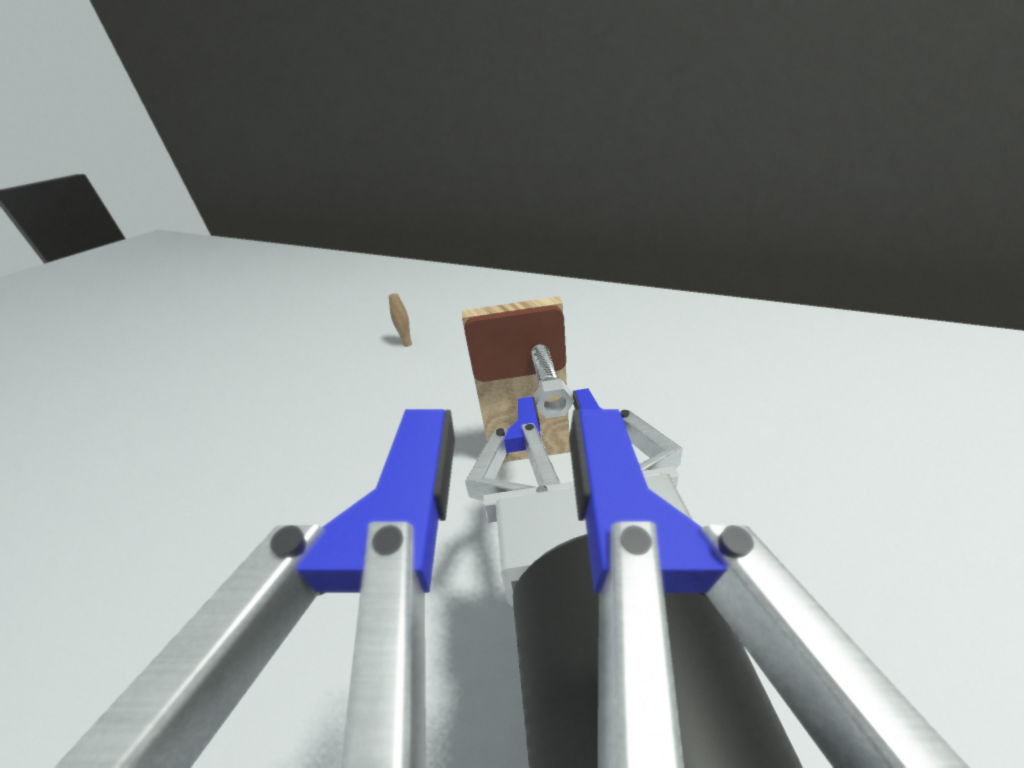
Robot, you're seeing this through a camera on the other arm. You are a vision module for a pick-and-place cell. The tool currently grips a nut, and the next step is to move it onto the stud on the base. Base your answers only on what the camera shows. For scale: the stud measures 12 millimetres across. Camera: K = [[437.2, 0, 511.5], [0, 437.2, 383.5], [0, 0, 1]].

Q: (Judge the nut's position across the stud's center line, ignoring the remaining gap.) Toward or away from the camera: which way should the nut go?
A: Away from the camera

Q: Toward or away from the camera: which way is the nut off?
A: Toward the camera
